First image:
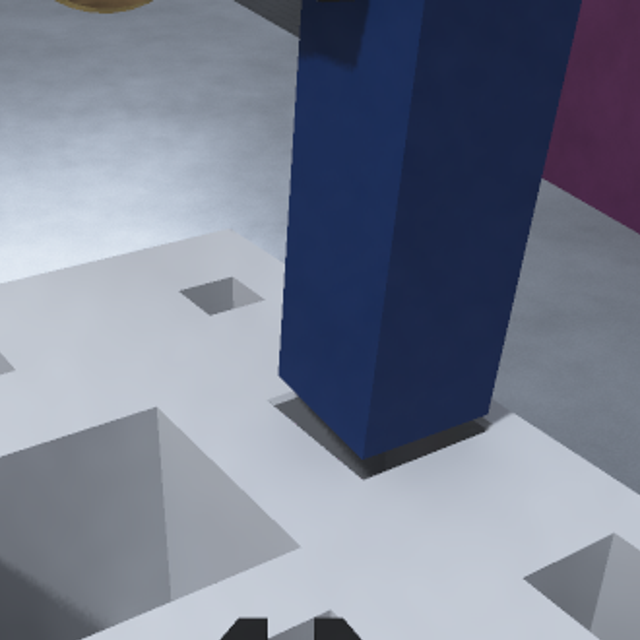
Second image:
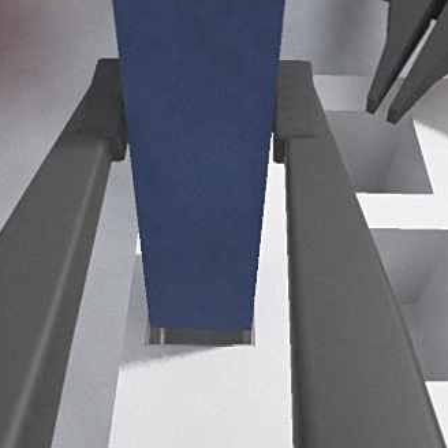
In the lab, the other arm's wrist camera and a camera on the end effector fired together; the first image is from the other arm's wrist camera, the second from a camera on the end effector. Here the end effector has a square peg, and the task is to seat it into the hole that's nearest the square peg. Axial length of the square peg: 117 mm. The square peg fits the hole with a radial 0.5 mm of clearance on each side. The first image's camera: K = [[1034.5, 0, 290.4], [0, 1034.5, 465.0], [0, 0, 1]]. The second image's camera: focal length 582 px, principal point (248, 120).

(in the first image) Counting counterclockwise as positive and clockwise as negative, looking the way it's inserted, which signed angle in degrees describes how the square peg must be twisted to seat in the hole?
2°

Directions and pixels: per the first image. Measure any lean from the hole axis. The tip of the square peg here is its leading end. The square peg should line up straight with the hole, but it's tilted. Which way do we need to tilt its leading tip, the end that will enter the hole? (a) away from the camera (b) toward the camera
b

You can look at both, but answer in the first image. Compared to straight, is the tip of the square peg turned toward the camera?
No

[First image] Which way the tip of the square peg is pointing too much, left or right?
It points too much to the left.

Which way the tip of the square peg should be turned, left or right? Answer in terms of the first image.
It should be turned to the right.

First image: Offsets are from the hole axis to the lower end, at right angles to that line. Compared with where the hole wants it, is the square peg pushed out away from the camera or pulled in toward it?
Pulled in

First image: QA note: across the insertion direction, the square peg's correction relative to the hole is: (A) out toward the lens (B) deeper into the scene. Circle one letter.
B
